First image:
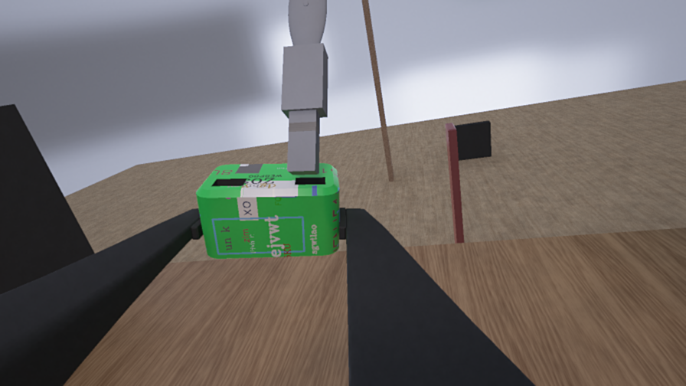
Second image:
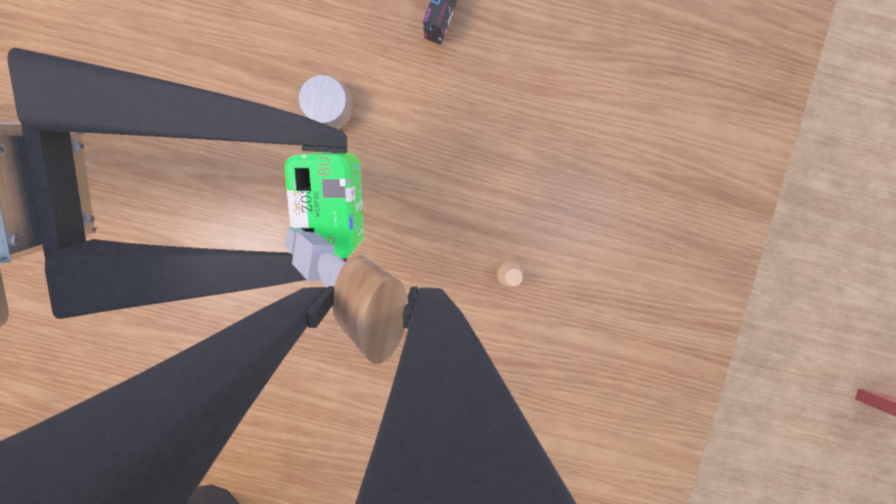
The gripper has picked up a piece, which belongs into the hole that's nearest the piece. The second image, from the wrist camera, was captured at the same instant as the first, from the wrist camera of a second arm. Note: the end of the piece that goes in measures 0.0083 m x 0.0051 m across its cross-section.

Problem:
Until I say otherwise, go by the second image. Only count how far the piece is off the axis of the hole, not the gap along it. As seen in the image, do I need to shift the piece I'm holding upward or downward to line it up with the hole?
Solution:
downward
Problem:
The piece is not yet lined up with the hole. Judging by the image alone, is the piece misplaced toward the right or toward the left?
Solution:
Toward the left
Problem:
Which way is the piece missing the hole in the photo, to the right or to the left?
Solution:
It's missing it to the left.
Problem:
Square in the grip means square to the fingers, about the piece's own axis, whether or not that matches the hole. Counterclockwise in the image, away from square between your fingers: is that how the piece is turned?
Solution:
No
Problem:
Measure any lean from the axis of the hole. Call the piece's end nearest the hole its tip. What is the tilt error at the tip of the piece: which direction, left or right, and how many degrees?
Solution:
Left, 33.5°
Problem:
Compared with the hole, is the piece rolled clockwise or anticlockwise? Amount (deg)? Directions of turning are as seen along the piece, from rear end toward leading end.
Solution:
12.9 deg clockwise
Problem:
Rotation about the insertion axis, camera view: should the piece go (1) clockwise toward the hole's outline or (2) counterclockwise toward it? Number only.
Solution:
2
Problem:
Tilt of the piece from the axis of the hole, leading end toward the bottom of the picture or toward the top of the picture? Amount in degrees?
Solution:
1.9 deg up
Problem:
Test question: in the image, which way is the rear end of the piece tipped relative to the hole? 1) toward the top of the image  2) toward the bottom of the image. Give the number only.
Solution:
2
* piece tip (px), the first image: (303, 172)
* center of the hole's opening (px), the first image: (310, 180)
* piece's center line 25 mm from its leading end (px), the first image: (305, 93)
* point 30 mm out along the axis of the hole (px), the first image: (307, 80)
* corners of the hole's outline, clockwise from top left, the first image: (295, 177), (325, 177), (325, 184), (294, 184)
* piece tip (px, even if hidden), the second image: (292, 236)
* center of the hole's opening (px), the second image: (308, 238)
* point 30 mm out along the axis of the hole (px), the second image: (280, 258)
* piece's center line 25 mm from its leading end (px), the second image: (309, 252)
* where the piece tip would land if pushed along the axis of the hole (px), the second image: (296, 234)
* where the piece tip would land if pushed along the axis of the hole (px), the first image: (303, 187)
